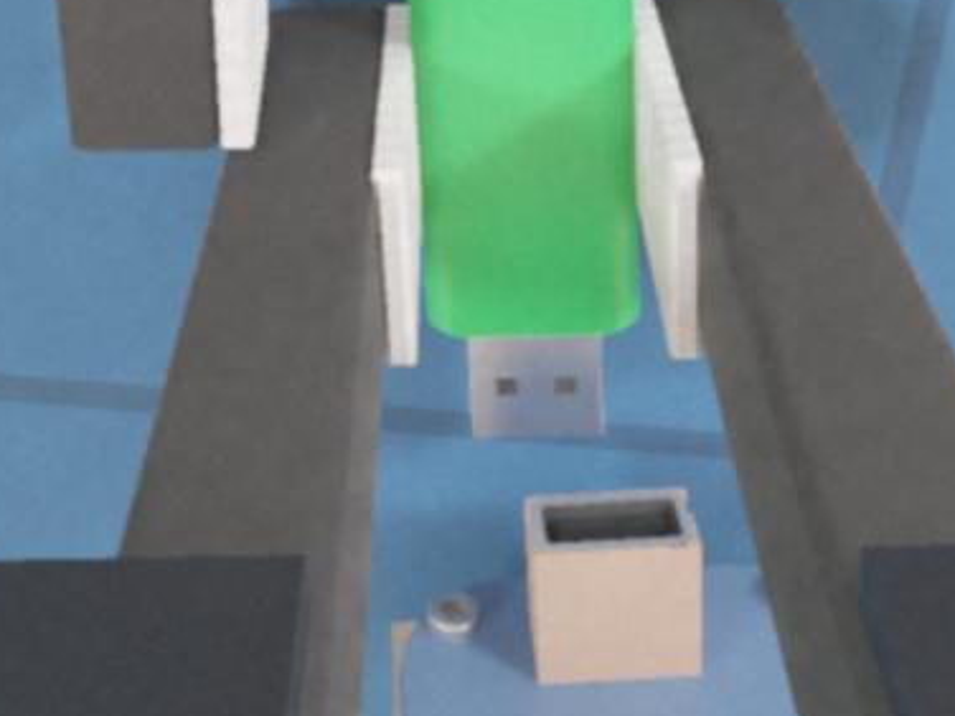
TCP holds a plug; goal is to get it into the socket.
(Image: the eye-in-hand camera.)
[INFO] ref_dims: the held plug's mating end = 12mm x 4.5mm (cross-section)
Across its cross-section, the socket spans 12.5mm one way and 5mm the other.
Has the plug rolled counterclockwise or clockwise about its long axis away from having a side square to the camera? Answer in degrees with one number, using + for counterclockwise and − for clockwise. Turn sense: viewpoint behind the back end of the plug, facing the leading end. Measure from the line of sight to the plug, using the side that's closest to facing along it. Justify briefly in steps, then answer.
Across its leading end, its midline runs from (471, 423) to (602, 420)
Square to the camera, that would run from (471, 422) to (602, 421)
So it's rolled about 2° counterclockwise
Final answer: 2

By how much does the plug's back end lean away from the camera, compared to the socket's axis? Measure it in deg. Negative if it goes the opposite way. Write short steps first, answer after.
Leading end at (536, 422)
30 mm back along its center line: (525, 133)
If it were straight, that would be at (525, 130)
The difference has a component of 3.3 px closer to the camera
At about 5.51 px/mm, that's 3.3 / 5.51 = 0.6 mm
Its back end leans asin(0.6 / 30) = 1° that way, so its leading end points farther from the camera
Final answer: -1

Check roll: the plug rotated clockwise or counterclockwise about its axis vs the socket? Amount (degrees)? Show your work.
Across its leading end, its midline runs from (471, 423) to (602, 420)
Matched to the socket, that would run from (472, 426) to (601, 418)
So it's rolled about 3° clockwise
Final answer: 3° clockwise

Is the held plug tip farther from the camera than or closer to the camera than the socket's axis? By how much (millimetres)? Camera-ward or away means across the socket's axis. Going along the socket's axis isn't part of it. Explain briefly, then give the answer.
Leading end at (536, 422), socket at (611, 521)
Gap along the axis ≈ 8.2 mm
Pushed straight in, it lands at (539, 496)
Its miss has a component of 23.6 px farther from the camera
Scale that way ≈ 7.68 px/mm
Offset = 23.6 / 7.68 = 3.1 mm
Final answer: 3.1 mm farther
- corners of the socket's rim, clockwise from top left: (539, 506), (673, 498), (684, 537), (546, 545)
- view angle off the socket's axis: 49°
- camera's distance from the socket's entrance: 15.6 cm
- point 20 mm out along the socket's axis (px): (606, 332)
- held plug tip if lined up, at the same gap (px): (609, 445)
